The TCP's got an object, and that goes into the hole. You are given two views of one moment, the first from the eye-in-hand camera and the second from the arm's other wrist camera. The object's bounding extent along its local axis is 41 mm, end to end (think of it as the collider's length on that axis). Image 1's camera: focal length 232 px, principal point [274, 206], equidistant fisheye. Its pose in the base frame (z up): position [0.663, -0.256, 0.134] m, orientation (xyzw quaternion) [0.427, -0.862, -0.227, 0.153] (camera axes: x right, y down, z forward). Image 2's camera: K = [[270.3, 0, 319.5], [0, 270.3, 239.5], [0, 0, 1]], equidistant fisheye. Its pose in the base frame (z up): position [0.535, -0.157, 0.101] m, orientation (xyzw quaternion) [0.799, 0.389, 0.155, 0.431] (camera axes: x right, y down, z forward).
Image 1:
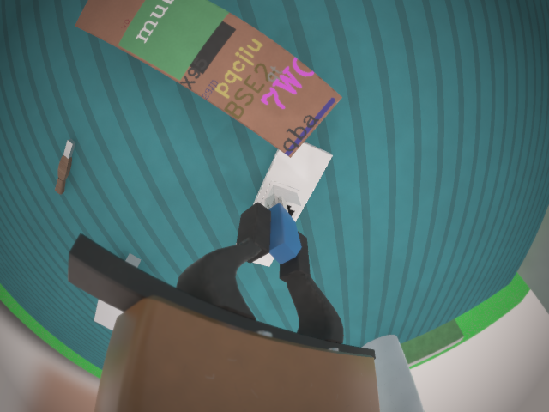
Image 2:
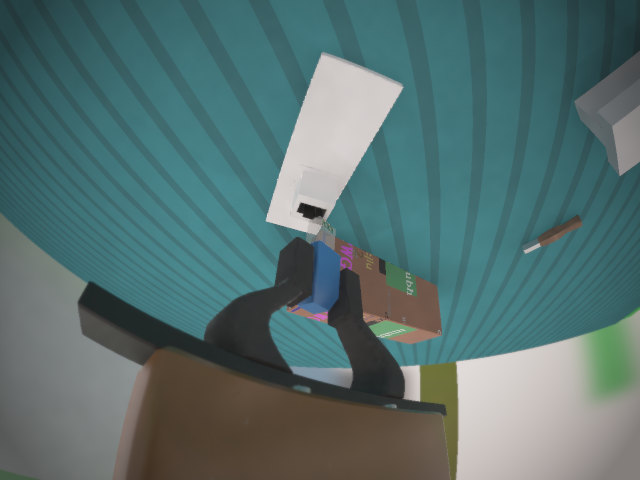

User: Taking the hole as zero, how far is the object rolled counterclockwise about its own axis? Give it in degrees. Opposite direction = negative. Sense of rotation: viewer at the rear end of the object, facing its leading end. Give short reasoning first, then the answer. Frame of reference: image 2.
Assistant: Across its leading end, its midline runs from [315, 228] to [330, 221]
Matched to the hole, that would run from [319, 230] to [325, 219]
So it's rolled about 32° clockwise
So: -32

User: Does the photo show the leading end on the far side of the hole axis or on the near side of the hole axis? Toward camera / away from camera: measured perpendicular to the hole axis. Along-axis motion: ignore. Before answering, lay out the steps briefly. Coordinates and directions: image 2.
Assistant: Image 2: leading end at [322, 224], hole at [311, 210]
Image 1: leading end at [275, 203], hole at [282, 212]
Let g be the gap along the axis, d the offset away from image 2's camera, and s the offset to the right in image 2
s ≈ 5.7 mm
In image 2 it looks 5.6 mm out along the axis: 0.75 g + 0.66 d - 0.02 s = 5.6
In image 1 it looks -5.8 mm out along the axis: 0.56 g - 0.79 d - 0.27 s = -5.8
Solving: g = 1.8 mm, d = 6.6 mm
So: far side

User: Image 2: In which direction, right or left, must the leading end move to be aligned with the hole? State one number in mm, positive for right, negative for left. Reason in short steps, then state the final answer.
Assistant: Leading end at [322, 224], hole at [311, 210]
Gap along the axis ≈ 1.8 mm
Pushed straight in, it lands at [322, 221]
Its miss has a component of 12.6 px right
Scale that way ≈ 2.21 px/mm
Offset = 12.6 / 2.21 = 5.7 mm
So: -5.7
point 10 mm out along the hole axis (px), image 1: [284, 222]
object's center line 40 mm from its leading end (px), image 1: [282, 252]
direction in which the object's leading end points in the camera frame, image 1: [-0.07, -0.52, 0.85]
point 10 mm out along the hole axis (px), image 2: [308, 228]
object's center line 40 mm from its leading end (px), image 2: [313, 306]
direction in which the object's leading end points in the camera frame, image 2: [0.09, -0.81, 0.58]
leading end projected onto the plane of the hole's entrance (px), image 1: [275, 201]

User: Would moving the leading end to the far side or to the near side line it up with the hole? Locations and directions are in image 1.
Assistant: far side

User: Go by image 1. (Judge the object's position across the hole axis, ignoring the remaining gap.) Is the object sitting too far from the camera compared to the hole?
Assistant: No
